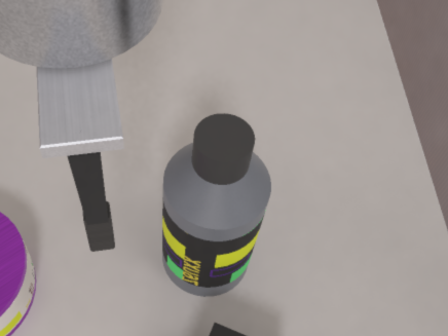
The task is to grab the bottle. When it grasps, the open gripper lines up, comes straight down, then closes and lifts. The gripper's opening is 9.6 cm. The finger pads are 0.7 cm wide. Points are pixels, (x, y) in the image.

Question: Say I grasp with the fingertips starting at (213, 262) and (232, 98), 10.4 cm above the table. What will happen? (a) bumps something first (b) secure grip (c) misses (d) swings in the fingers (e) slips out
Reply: b
